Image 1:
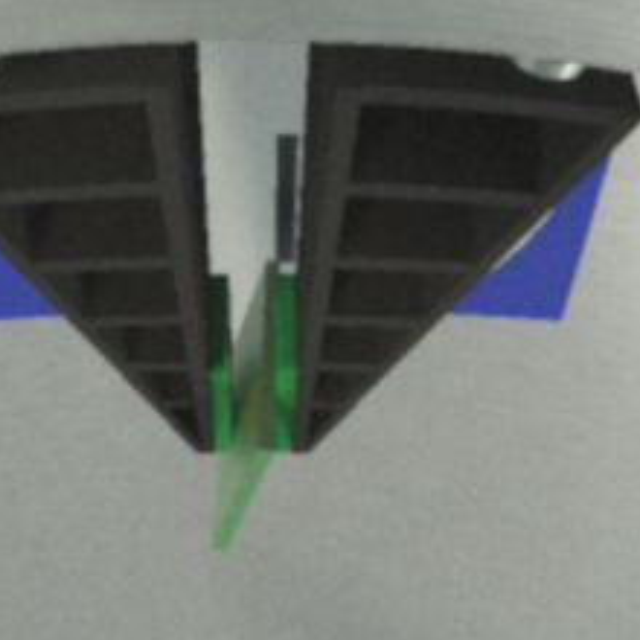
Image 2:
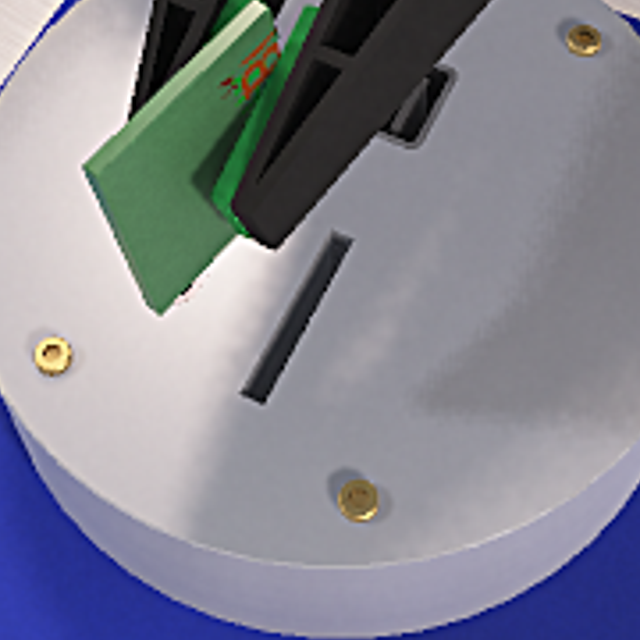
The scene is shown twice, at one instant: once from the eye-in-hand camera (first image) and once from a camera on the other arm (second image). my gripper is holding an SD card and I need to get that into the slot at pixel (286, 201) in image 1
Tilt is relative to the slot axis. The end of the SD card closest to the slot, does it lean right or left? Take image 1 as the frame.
It leans right.
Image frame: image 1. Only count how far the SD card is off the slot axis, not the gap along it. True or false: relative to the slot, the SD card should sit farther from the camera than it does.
False
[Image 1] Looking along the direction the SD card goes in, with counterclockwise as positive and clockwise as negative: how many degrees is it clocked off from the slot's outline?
-15°
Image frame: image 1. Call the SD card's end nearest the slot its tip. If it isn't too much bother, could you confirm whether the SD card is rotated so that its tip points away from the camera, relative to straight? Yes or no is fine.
No
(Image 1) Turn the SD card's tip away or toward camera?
away
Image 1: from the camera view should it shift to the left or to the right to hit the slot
to the right
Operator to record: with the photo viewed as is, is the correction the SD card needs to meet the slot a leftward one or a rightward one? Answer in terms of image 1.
Rightward
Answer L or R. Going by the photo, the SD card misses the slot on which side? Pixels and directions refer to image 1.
L
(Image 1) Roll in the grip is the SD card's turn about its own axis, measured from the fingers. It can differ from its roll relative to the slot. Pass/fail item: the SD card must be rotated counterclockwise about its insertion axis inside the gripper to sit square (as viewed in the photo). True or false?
True
